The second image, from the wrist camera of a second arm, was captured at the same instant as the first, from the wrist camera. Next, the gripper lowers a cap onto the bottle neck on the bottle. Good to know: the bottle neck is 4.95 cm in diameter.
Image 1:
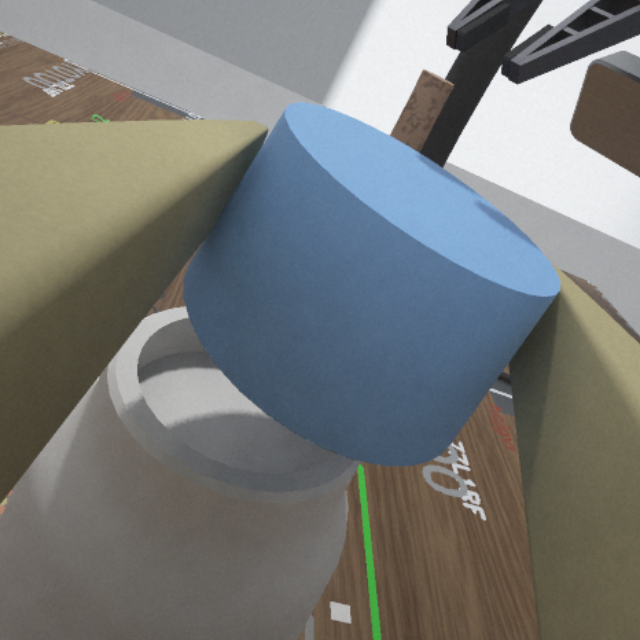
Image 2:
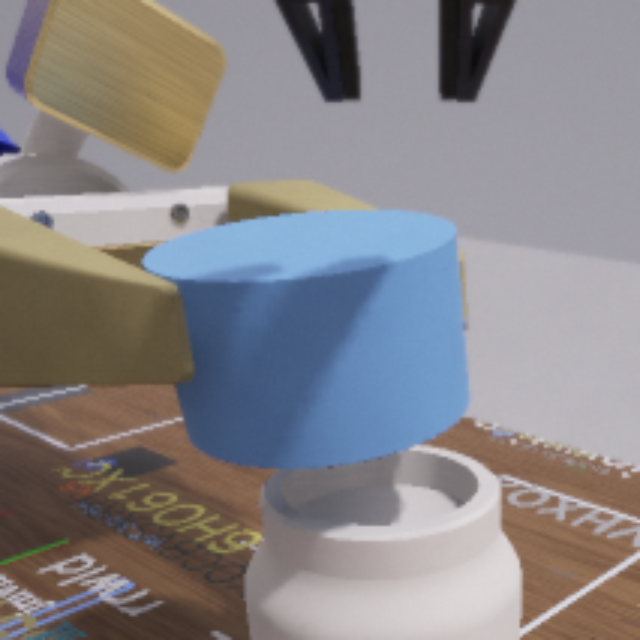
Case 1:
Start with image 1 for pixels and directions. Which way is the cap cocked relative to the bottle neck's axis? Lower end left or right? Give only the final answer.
left
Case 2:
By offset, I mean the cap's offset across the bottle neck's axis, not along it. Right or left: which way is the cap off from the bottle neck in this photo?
It's off to the right.
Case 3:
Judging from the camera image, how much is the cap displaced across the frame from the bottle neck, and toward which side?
8.8 mm toward the right
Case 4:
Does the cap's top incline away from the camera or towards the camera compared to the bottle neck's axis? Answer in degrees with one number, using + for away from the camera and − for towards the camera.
0
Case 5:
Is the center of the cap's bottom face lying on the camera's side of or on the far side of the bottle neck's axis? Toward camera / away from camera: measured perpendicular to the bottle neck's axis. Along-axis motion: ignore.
camera's side
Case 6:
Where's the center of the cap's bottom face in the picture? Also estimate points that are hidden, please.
(328, 336)
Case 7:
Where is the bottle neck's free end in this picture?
(249, 384)
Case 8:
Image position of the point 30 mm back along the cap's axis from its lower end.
(419, 198)
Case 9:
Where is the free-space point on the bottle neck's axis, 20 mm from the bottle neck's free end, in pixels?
(295, 293)
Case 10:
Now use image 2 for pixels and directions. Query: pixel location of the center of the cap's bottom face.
(331, 408)
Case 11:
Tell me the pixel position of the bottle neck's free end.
(381, 483)
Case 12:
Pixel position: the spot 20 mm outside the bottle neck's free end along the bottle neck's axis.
(377, 390)
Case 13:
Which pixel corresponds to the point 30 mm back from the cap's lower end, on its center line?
(304, 251)
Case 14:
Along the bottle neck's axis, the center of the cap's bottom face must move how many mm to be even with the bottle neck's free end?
16.9 mm
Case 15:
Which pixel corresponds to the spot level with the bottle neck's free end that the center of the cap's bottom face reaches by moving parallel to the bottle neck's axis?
(336, 488)
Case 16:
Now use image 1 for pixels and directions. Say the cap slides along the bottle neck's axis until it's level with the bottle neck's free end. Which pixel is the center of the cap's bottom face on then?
(287, 414)
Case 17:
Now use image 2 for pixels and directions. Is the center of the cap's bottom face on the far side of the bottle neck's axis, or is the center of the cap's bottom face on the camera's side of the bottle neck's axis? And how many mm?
camera's side, 1.5 mm
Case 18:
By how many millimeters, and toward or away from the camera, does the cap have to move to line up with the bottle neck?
1.5 mm away from the camera.
